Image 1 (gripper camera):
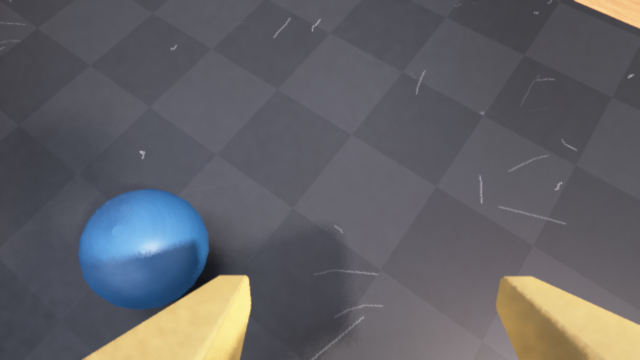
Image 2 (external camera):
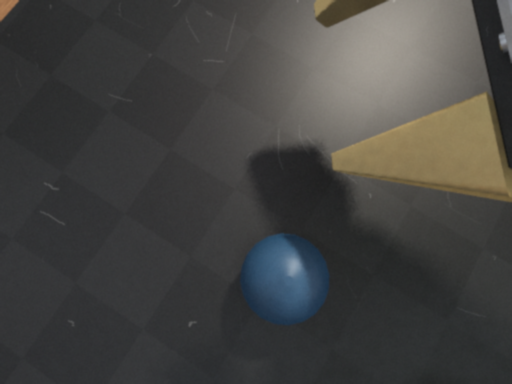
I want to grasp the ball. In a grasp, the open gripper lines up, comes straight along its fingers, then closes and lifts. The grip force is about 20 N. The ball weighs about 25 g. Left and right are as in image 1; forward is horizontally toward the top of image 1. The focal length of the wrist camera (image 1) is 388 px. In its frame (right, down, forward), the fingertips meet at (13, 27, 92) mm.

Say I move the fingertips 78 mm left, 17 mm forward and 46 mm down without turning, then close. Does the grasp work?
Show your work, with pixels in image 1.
Open fingertips: (67, 262) and (225, 263)
Their height above the table: 18 mm
Way in: clear.
The fingers overlap it by 20 mm from their tips.
Width at the pads: 41 mm
Once gripped, the pads press on it about 10° from head-on.
Weight: about 25 g
Center of mass: (147, 247)
The pads can hold that.
Answer: Yes

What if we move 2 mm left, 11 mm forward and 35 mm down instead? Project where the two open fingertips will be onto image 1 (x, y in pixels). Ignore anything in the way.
(267, 272) and (444, 273)

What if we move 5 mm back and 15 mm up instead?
(233, 306) and (533, 308)
